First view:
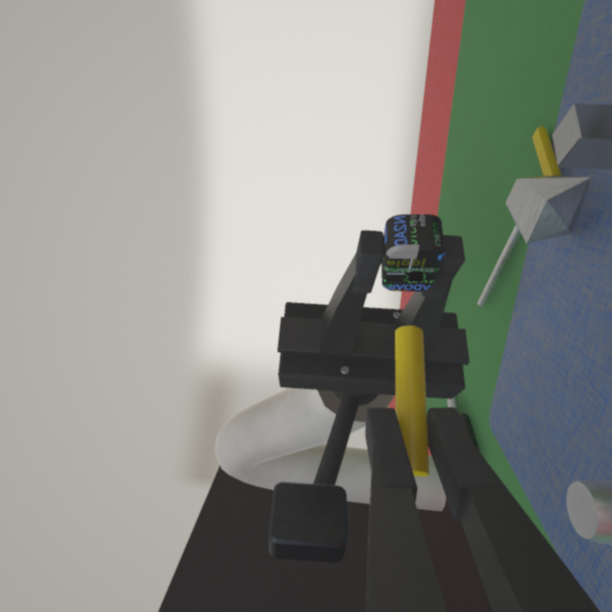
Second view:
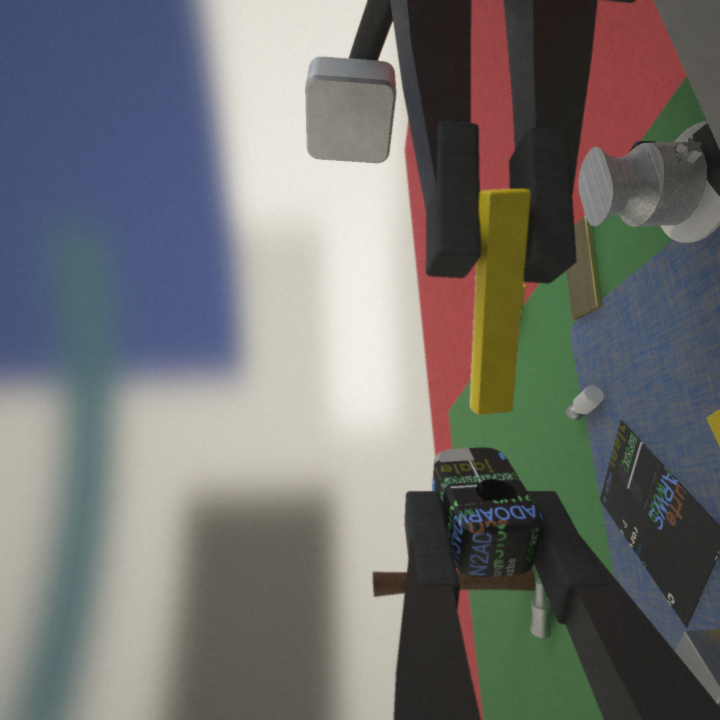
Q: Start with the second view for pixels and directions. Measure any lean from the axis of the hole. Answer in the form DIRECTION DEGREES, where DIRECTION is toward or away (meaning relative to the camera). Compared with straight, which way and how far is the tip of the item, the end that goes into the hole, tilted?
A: toward 2

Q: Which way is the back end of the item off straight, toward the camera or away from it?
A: Away from the camera, by 2°.

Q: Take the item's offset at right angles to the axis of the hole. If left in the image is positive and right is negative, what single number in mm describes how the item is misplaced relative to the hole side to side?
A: +4.1 mm

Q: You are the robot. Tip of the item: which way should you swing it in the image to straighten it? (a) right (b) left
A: b
